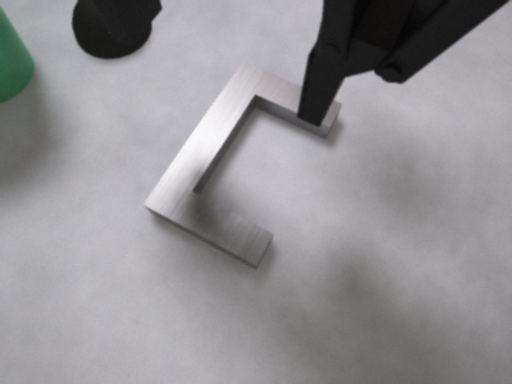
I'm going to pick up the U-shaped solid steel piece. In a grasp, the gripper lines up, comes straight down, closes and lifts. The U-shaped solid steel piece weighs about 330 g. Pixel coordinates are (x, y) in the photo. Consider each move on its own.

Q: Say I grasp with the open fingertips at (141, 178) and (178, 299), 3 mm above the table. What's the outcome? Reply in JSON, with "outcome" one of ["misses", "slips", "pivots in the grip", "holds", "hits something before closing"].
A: {"outcome": "slips"}

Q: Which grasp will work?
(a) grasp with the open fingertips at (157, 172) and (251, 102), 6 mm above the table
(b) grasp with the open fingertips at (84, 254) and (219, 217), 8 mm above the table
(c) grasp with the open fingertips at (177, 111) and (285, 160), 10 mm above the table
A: (c)

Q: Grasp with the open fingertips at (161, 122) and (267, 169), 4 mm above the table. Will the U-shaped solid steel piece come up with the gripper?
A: Yes.
